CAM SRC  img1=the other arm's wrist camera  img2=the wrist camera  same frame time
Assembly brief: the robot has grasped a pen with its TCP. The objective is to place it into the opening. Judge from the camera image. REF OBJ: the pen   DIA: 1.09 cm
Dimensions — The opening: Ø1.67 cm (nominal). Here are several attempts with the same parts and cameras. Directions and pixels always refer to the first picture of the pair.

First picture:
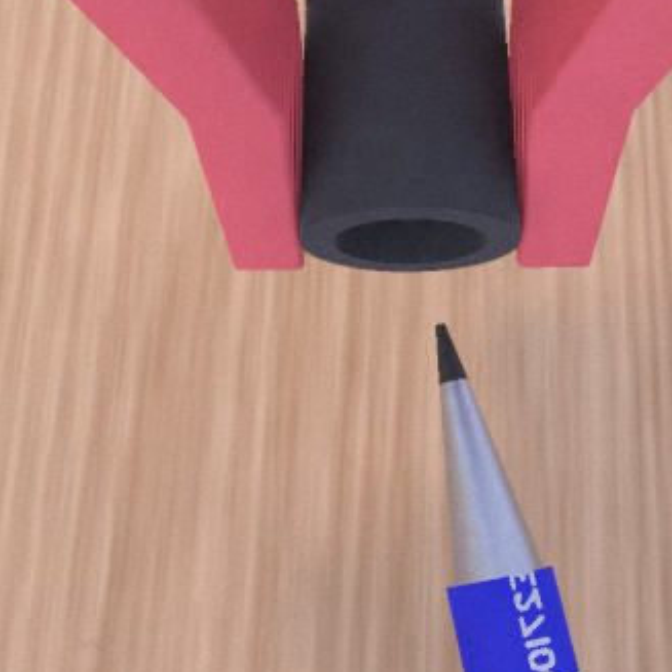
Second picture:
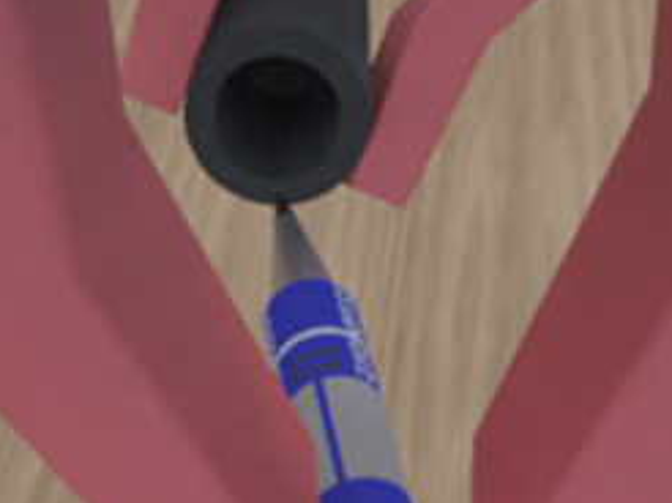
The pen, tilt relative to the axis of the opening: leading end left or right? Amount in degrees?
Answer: Left, 11.2°

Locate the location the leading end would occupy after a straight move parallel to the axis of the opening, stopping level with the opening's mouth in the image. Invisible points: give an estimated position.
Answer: [437, 257]

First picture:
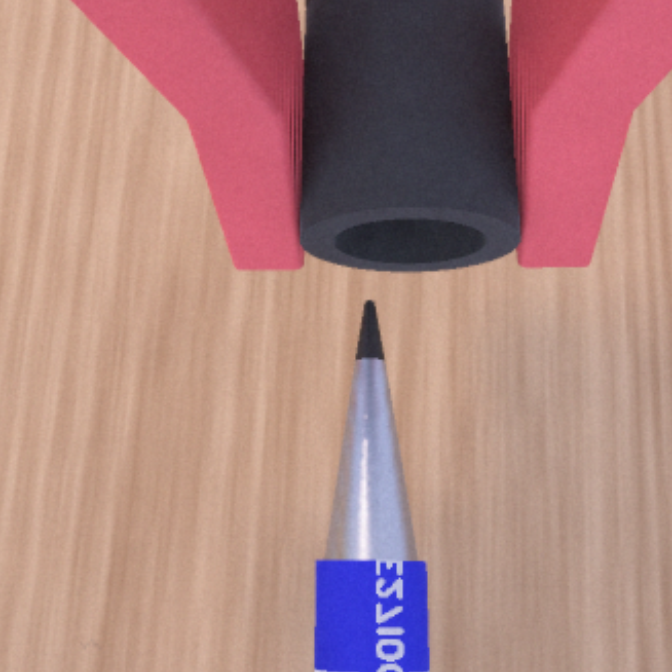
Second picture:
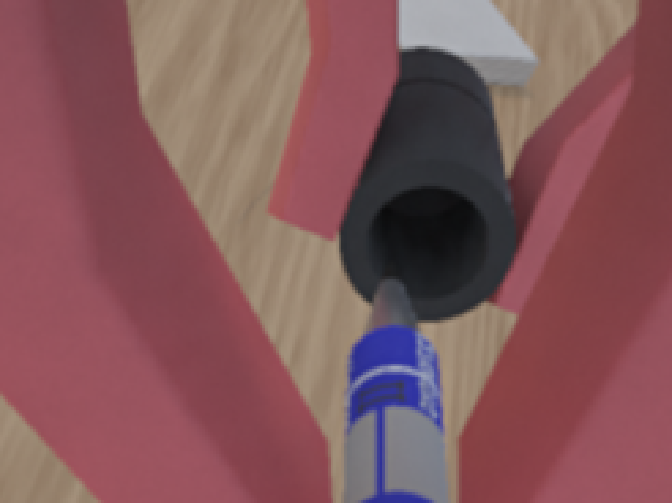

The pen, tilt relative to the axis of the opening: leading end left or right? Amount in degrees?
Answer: 0.0°

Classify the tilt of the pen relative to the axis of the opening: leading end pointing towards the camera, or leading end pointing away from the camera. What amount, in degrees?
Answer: 0.0°

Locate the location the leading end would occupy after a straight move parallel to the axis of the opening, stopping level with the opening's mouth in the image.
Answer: [369, 249]
